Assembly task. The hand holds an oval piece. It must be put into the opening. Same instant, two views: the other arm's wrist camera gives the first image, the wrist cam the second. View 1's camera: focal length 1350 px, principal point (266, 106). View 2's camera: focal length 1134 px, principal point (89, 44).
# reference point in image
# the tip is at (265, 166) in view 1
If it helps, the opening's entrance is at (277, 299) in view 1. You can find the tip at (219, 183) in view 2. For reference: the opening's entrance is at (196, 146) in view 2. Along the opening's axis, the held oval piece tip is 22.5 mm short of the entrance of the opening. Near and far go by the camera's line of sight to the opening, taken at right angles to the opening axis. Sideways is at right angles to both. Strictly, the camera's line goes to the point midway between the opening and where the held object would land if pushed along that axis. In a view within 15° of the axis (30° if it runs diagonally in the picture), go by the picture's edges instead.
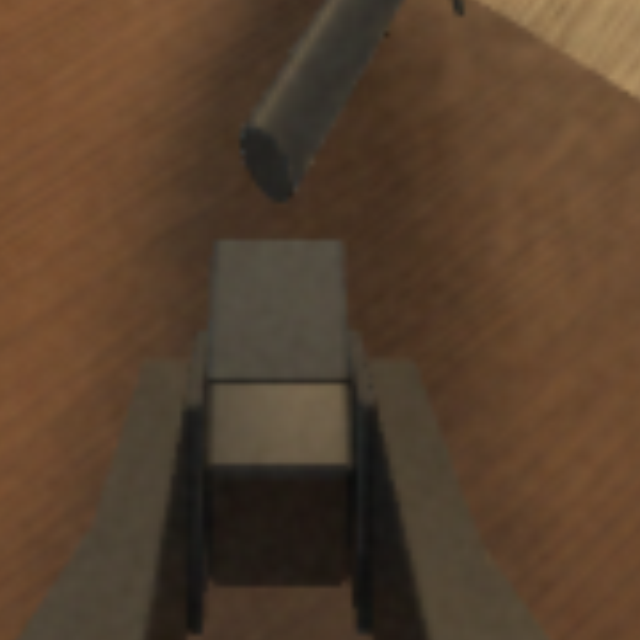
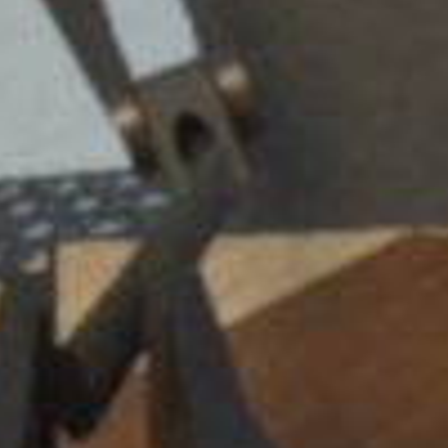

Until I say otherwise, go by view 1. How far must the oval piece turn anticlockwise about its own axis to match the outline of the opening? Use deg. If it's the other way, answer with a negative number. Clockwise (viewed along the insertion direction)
20.1
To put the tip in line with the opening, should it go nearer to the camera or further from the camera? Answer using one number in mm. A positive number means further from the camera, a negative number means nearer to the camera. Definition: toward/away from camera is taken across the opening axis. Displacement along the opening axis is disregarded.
-1.0
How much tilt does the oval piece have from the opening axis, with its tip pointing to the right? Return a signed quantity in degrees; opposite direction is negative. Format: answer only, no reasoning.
-22.6
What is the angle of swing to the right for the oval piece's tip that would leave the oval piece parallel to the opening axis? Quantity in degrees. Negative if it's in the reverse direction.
22.6
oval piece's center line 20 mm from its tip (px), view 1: (322, 71)
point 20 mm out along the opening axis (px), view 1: (276, 174)
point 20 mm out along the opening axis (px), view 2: (207, 176)
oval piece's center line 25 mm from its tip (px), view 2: (172, 252)
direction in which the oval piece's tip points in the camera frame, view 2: [0.36, -0.27, 0.89]
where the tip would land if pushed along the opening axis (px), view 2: (205, 148)
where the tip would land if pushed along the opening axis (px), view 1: (265, 305)
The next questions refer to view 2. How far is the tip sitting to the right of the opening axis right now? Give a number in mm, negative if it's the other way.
1.3
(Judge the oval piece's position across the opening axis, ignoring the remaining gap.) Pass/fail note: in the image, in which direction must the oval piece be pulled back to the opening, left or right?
Left
